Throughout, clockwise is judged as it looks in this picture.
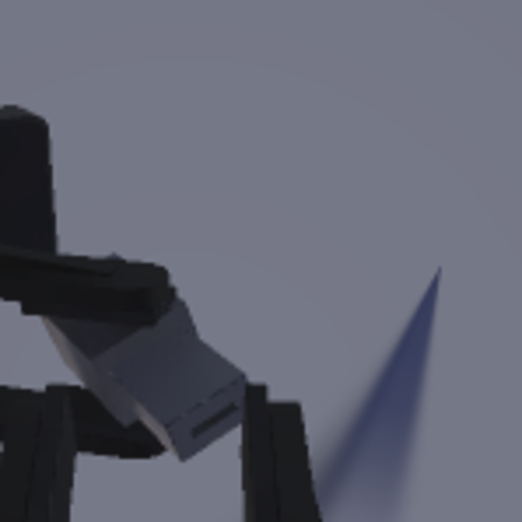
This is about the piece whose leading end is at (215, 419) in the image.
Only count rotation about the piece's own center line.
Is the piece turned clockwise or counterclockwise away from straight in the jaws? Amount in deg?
counterclockwise, 20 deg
